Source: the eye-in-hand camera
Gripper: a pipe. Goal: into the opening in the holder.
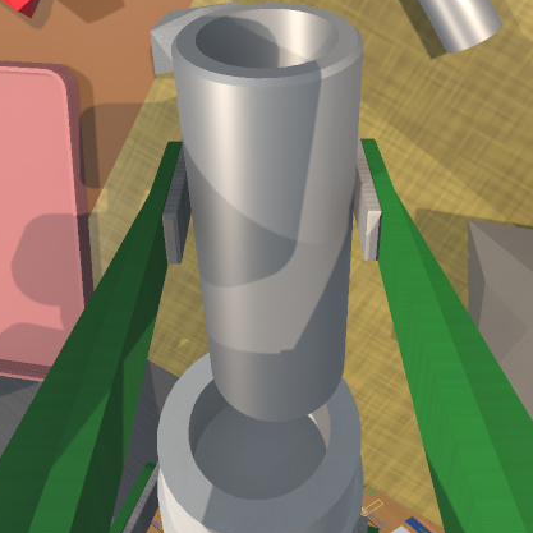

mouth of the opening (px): (259, 422)
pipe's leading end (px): (277, 354)
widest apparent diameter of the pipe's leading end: 134 px
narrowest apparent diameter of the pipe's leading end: 121 px
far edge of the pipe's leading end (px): (275, 300)
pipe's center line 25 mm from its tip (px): (274, 269)
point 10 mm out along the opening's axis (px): (258, 393)
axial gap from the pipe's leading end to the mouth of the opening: 21.6 mm
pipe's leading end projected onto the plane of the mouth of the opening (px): (278, 420)
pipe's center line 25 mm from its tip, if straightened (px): (276, 263)
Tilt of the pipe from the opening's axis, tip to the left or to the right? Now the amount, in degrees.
1 degree right
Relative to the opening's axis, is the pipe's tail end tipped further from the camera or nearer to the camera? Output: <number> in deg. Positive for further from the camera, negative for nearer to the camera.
-3
